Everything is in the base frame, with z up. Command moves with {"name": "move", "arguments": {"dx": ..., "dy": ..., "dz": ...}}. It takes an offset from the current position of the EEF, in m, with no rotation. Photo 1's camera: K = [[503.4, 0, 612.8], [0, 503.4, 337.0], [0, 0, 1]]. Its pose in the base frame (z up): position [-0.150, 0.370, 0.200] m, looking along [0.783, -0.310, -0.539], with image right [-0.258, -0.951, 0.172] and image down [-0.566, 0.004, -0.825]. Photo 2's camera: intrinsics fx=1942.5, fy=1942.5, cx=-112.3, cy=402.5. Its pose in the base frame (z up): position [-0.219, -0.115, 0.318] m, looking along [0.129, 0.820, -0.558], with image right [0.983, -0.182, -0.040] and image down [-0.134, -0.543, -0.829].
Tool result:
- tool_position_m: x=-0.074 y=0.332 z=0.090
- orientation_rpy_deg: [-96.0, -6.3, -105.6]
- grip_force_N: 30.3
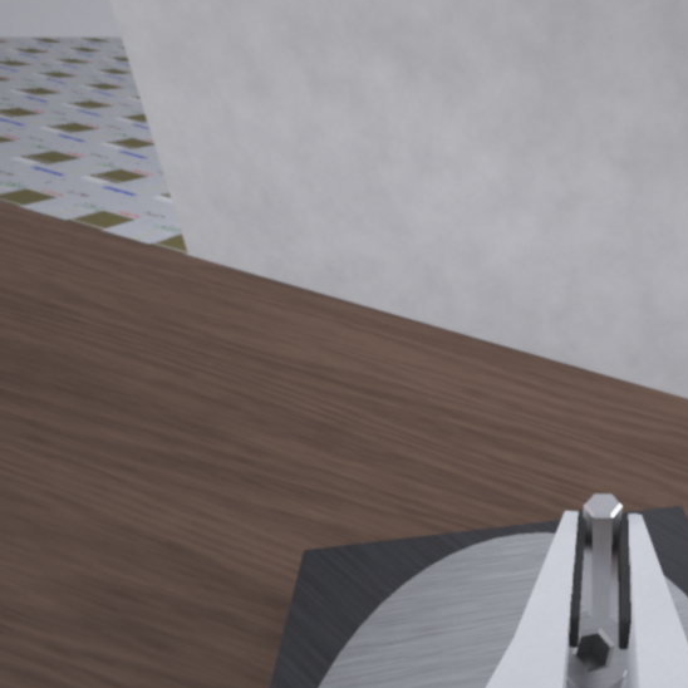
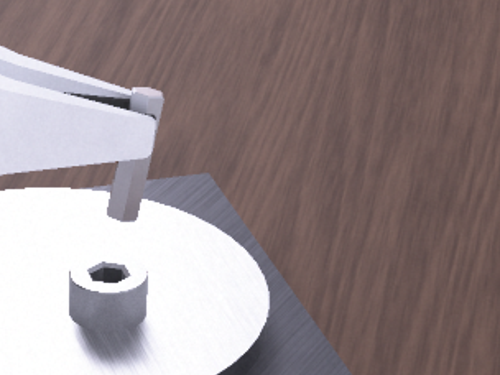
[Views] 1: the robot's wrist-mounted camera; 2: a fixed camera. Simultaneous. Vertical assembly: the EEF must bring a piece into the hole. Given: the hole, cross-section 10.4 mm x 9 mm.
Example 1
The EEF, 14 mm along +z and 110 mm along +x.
{"name": "move", "arguments": {"dx": 0.110, "dy": 0.000, "dz": 0.014}}
